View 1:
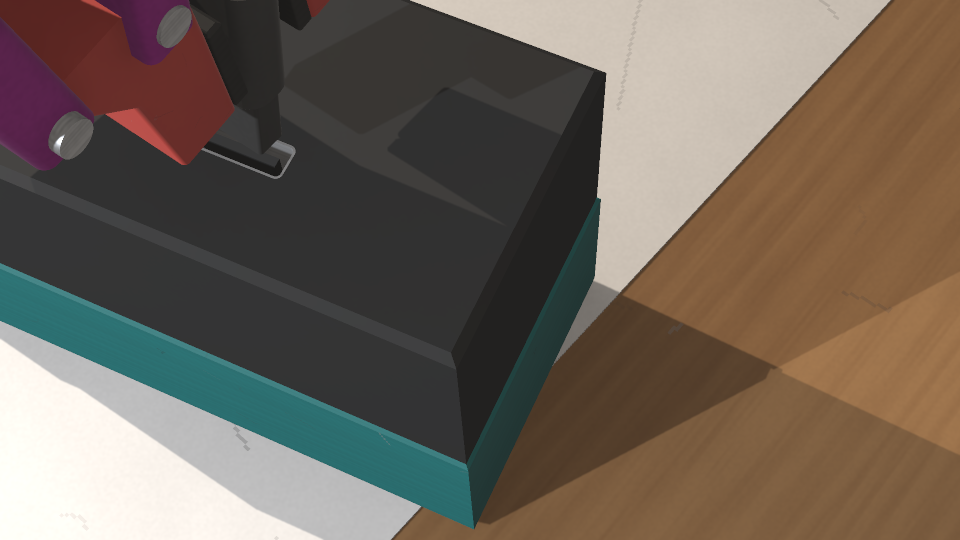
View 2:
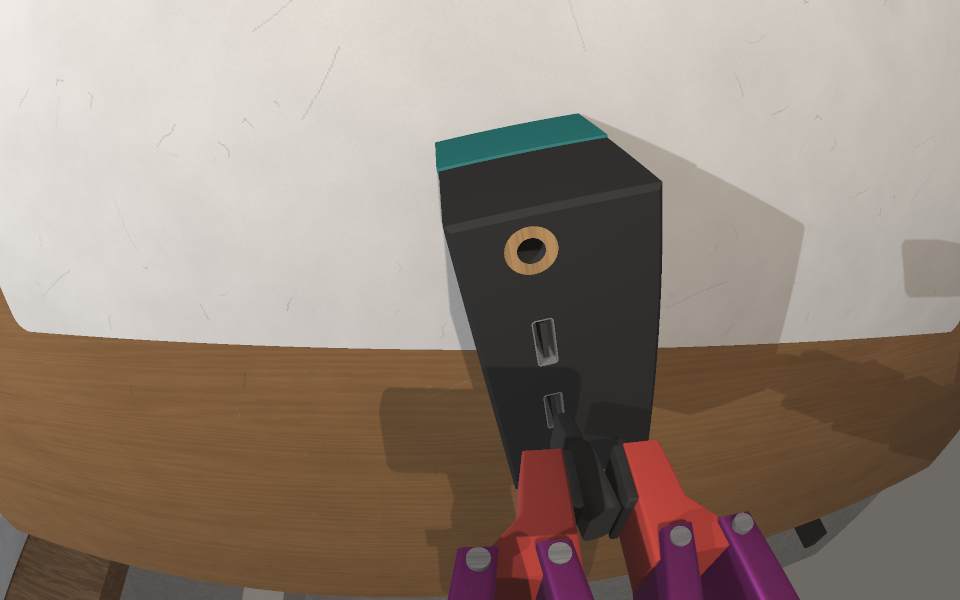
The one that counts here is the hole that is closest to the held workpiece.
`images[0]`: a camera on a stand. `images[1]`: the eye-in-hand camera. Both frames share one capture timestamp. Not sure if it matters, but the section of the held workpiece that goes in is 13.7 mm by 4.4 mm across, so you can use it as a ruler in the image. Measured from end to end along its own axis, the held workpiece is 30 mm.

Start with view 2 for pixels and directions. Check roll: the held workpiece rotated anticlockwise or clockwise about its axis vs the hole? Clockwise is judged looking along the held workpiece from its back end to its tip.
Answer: clockwise
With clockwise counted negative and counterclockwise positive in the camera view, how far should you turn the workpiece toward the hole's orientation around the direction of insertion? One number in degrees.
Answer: +11°
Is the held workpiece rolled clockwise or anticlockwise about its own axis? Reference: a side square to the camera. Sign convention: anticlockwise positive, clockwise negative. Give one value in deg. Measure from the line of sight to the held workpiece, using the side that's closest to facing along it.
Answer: -21
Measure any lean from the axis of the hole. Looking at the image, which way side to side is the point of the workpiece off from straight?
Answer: Left
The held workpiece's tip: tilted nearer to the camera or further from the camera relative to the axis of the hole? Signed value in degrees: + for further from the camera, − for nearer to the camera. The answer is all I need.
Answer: -2
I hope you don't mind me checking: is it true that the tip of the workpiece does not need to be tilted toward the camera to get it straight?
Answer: Yes
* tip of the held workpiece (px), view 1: (230, 118)
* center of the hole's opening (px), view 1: (239, 144)
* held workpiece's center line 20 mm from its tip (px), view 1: (216, 15)
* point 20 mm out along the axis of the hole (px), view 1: (212, 58)
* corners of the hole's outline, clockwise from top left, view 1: (200, 111), (295, 149), (278, 178), (183, 140)
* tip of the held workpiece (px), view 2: (559, 428)
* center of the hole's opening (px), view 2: (554, 410)
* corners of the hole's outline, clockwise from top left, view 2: (544, 396), (561, 392), (564, 424), (548, 427)
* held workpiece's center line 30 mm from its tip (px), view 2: (601, 523)
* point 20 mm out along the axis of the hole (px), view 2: (571, 469)
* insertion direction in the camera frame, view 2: [-0.09, -0.57, 0.82]
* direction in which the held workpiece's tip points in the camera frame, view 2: [-0.21, -0.56, 0.80]
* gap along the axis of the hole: 6.5 mm
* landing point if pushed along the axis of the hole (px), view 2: (554, 410)
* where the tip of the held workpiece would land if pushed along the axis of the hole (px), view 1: (238, 144)
